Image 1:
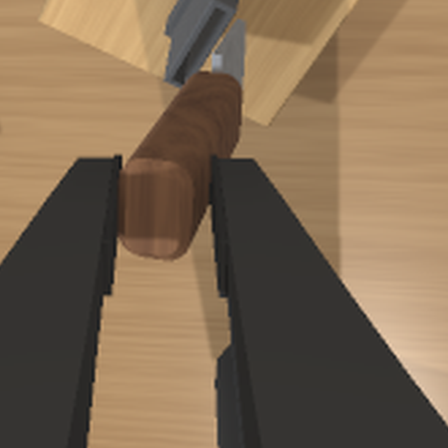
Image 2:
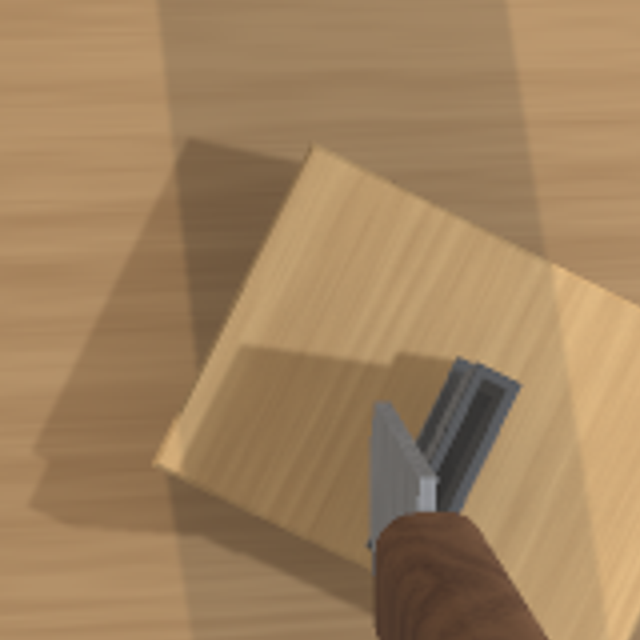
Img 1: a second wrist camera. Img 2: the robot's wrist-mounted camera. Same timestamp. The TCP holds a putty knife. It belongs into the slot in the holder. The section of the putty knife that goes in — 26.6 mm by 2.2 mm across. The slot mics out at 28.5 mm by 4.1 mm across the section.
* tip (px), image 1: (242, 59)
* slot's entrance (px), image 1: (199, 47)
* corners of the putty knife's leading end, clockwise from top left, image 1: (241, 44), (245, 44), (243, 74), (240, 74)
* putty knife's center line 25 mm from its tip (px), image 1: (227, 85)
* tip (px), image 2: (373, 473)
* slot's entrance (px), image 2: (454, 466)
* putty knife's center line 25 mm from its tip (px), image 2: (400, 528)
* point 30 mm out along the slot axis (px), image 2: (469, 465)
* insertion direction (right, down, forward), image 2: [-0.10, -0.01, 0.99]
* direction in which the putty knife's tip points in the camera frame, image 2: [-0.23, -0.30, 0.92]
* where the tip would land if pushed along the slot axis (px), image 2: (372, 473)
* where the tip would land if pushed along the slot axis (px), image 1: (243, 46)
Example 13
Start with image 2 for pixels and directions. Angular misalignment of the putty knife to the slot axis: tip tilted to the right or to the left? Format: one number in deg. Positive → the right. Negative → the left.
-7.6
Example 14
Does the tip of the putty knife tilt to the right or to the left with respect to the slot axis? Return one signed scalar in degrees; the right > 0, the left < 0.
-7.6
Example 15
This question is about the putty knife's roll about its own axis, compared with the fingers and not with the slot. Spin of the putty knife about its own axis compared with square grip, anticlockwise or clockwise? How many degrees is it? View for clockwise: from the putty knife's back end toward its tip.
1.9 degrees clockwise
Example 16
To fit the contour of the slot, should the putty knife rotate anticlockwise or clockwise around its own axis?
clockwise
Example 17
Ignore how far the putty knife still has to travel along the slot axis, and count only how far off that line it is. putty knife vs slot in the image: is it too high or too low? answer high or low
low
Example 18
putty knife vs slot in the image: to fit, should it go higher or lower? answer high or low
high
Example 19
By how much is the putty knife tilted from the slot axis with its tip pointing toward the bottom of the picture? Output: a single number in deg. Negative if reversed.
-17.4
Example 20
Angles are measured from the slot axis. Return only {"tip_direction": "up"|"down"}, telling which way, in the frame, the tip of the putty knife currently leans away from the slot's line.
{"tip_direction": "up"}
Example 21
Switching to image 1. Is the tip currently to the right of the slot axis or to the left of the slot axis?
right
